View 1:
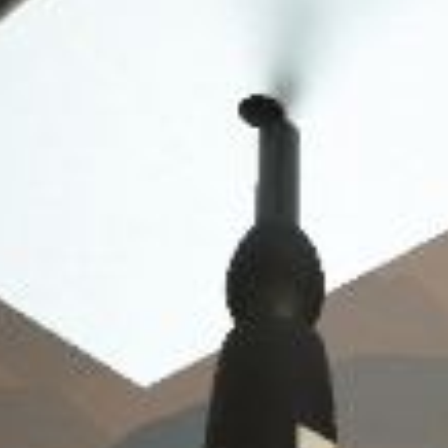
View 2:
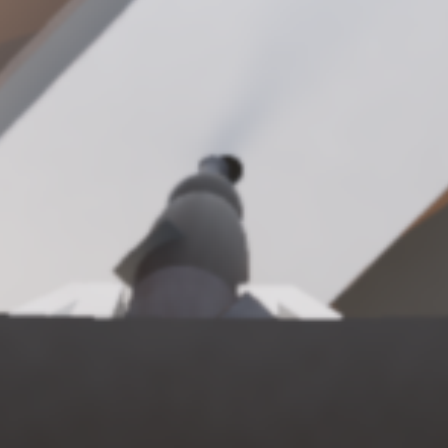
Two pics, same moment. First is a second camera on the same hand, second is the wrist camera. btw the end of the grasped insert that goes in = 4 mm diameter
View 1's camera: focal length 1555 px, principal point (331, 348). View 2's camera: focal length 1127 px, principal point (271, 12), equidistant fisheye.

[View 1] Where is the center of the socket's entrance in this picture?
(261, 112)

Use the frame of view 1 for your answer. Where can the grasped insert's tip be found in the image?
(279, 133)

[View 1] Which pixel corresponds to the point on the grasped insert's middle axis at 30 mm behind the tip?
(272, 398)

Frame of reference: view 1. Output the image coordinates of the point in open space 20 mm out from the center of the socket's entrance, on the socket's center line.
(228, 277)

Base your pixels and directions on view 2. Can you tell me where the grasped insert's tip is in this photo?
(212, 169)

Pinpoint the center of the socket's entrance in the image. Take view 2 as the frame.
(226, 171)

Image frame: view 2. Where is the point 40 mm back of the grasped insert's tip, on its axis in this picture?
(190, 282)

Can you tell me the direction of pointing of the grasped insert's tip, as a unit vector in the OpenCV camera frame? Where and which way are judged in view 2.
[0.00, -0.12, 0.99]

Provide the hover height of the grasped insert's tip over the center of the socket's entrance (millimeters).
1.8 mm

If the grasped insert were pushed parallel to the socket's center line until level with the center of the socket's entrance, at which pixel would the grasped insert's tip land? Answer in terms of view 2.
(211, 166)

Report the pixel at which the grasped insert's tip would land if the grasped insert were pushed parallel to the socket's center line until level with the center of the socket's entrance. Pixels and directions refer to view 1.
(281, 119)

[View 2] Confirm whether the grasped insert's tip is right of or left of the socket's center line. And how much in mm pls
Left, 1.7 mm

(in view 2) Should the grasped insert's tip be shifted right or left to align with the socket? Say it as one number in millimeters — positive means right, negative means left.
1.7

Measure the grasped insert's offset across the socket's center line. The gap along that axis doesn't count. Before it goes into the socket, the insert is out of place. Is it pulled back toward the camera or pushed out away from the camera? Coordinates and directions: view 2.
Pulled back

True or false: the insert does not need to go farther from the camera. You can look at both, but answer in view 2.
False

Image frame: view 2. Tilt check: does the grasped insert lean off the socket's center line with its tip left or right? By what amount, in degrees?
Right, 7°

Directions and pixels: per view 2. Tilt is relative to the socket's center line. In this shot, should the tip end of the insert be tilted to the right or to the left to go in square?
It should be tilted to the left.

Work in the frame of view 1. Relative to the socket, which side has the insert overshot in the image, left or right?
Right

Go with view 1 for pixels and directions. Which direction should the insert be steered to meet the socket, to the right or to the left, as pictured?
It should be steered to the left.
